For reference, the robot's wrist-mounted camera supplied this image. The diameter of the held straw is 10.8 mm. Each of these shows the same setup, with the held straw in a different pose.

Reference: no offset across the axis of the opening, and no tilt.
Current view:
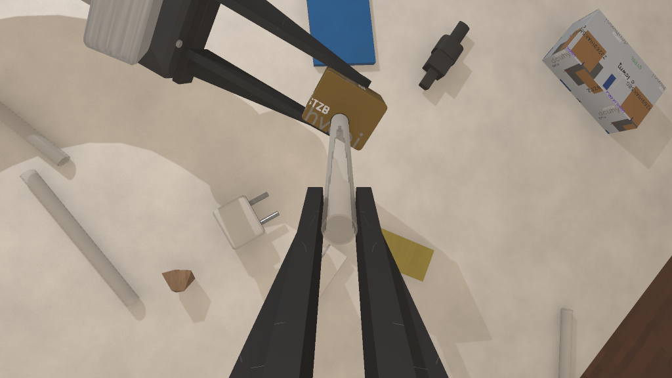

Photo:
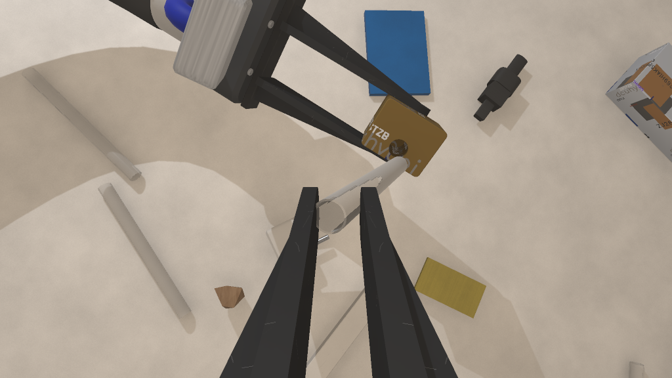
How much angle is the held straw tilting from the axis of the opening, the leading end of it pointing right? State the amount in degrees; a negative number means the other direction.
11.5
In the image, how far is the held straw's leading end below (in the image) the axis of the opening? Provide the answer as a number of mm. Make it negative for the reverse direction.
9.4
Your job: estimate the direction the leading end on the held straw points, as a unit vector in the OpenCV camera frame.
[0.32, -0.18, 0.93]

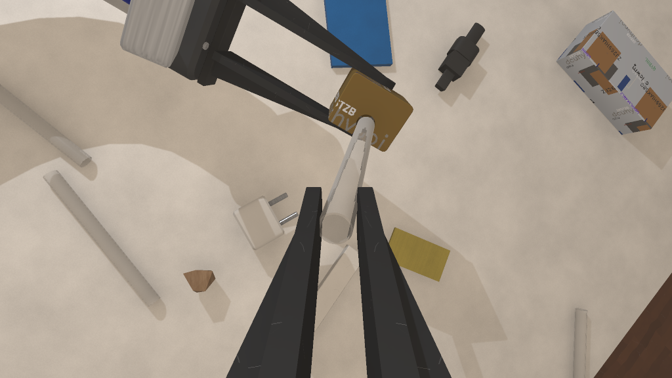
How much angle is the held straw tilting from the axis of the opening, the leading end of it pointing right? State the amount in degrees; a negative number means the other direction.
7.8
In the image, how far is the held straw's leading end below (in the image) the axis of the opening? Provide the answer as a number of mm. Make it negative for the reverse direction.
0.1
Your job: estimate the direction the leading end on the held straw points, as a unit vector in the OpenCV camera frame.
[0.15, -0.40, 0.91]

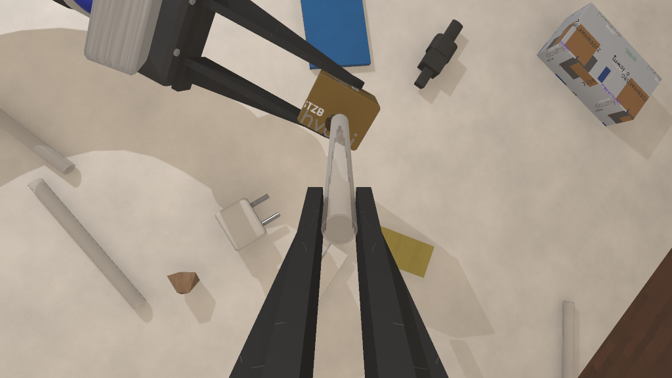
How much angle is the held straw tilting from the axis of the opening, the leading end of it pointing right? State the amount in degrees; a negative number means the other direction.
0.0
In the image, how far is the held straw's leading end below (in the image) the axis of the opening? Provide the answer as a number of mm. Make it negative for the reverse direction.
-2.3
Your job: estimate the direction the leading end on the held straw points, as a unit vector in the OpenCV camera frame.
[0.01, -0.41, 0.91]

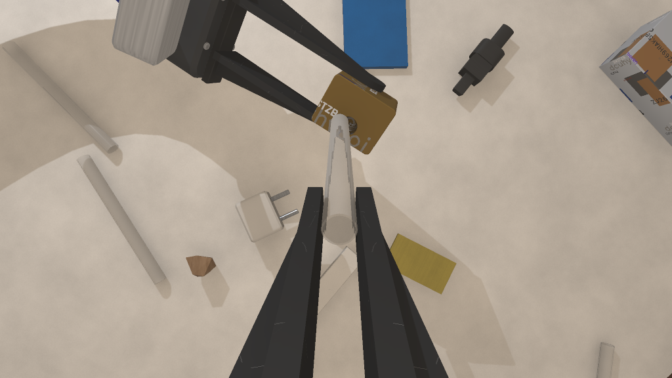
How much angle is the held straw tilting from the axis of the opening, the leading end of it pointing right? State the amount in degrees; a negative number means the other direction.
-10.1
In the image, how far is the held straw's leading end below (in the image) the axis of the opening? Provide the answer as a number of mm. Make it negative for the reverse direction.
-2.2
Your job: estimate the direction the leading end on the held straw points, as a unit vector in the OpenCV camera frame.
[0.01, -0.41, 0.91]

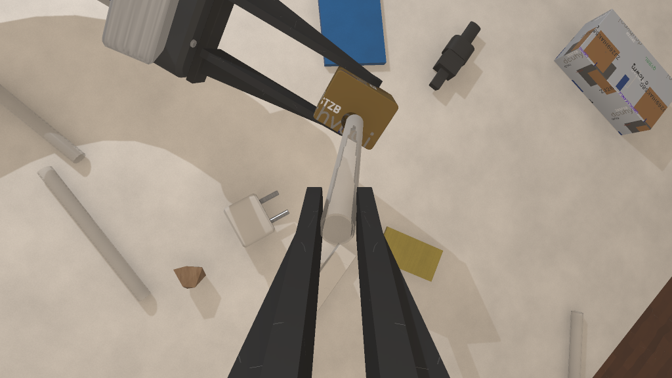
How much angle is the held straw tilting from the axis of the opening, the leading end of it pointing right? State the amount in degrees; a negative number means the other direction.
3.1
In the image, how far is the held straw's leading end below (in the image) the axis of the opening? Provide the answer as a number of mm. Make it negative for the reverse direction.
0.2
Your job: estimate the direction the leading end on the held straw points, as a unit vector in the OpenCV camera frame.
[0.09, -0.41, 0.91]

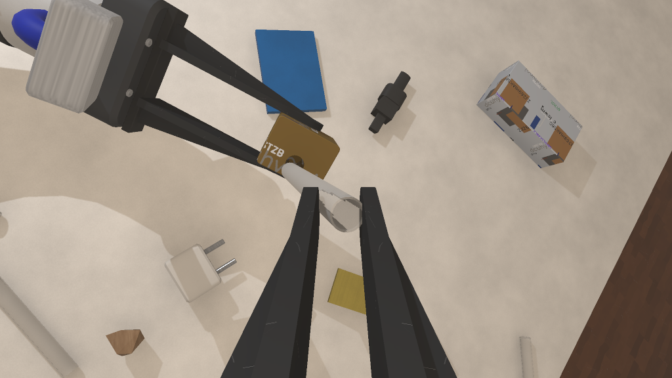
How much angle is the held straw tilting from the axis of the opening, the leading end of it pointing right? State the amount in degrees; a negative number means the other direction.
-8.0
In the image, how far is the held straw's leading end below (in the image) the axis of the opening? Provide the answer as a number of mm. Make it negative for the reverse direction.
3.9
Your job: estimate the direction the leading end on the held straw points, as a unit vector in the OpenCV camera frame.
[-0.25, -0.15, 0.96]

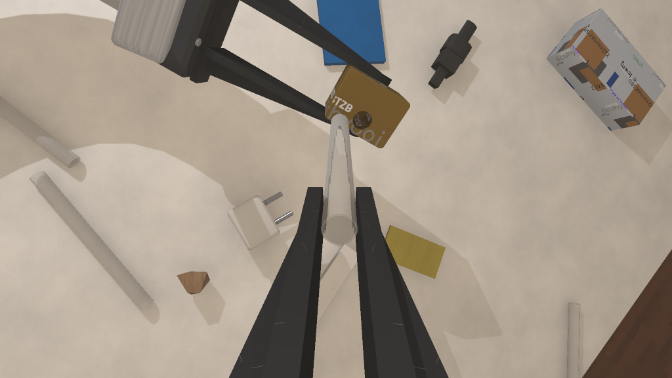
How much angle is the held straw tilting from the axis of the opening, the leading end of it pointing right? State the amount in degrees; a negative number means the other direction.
1.8
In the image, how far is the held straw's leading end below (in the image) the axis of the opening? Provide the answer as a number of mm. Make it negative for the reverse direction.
1.1
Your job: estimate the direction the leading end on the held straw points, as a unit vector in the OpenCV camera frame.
[0.01, -0.41, 0.91]
